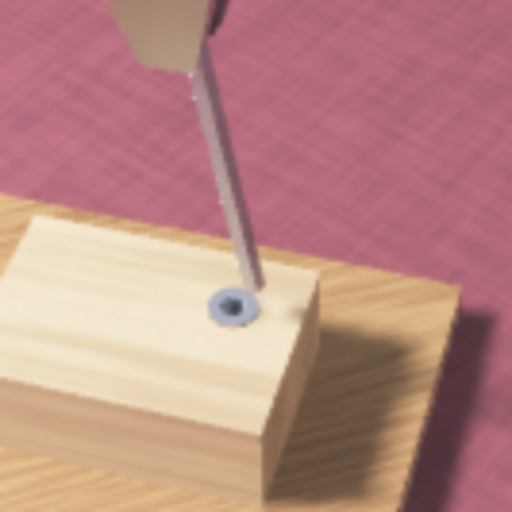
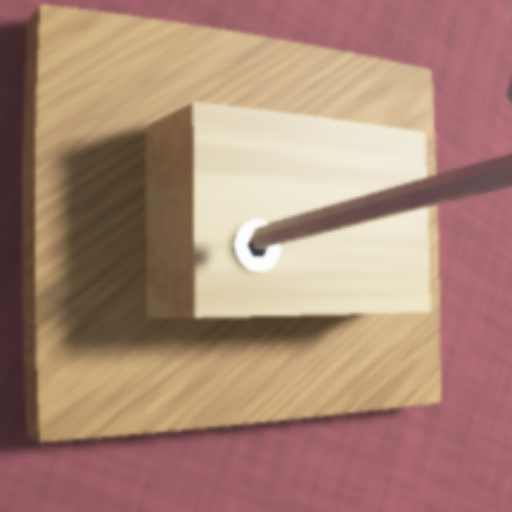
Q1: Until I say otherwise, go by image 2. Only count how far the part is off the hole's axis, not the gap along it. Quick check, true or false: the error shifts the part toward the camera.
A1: True
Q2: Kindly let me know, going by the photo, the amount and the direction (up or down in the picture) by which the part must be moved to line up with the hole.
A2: Down, 1.4 mm
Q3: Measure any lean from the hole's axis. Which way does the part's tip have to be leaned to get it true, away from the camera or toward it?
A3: Away
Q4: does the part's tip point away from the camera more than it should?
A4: no
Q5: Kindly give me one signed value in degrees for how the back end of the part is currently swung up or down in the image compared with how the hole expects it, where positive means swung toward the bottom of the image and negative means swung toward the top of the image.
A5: -5°
